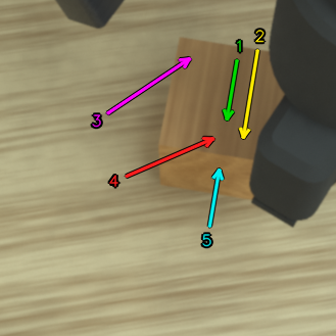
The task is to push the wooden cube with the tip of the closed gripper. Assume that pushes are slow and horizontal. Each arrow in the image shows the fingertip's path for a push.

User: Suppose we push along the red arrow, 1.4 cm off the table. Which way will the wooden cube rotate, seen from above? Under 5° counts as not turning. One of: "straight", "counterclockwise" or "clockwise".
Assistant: counterclockwise
